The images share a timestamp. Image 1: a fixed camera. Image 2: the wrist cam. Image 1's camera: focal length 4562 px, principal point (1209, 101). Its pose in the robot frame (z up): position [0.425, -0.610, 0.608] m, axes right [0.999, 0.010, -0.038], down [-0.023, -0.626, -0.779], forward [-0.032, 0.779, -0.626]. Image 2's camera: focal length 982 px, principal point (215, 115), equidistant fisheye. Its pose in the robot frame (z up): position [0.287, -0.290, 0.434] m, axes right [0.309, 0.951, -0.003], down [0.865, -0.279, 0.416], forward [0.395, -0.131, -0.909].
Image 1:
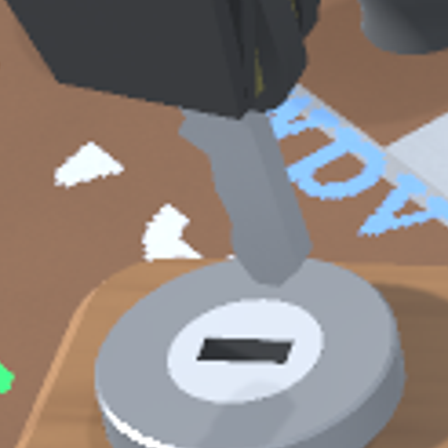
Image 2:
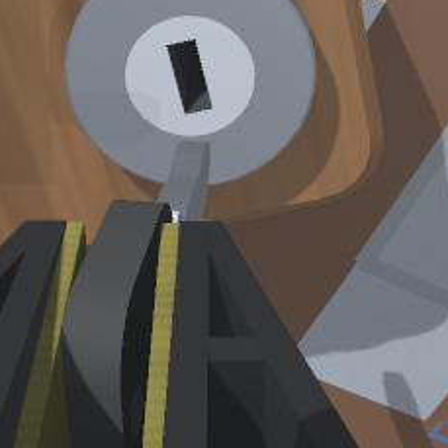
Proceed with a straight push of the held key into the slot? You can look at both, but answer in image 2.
Not yet. Swing the held key's tail end 7 degrees right, pivoting on its tip. Twist it 13 degrees counterclockwise, as seen from its tail end. Move the held key 0.11 cm left and 0.41 cm closer to the camera. Then guide it straight in.
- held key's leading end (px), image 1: (273, 273)
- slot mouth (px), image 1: (245, 350)
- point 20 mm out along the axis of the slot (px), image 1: (206, 179)
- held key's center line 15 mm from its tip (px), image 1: (233, 157)
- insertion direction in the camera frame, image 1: [0.04, 0.78, 0.63]
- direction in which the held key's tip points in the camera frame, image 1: [0.09, 0.70, 0.71]
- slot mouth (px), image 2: (189, 77)
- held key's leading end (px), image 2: (196, 152)
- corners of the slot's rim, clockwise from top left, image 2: (166, 45), (195, 38), (212, 108), (184, 114)
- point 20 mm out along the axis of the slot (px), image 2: (183, 163)
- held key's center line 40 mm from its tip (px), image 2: (105, 420)
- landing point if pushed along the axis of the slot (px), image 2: (198, 112)
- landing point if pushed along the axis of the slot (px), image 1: (291, 353)
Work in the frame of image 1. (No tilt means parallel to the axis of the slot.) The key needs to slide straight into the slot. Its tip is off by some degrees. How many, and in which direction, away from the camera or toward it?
6 degrees, away from the camera.
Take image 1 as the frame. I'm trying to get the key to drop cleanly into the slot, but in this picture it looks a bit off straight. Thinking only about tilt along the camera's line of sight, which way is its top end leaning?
Toward the camera
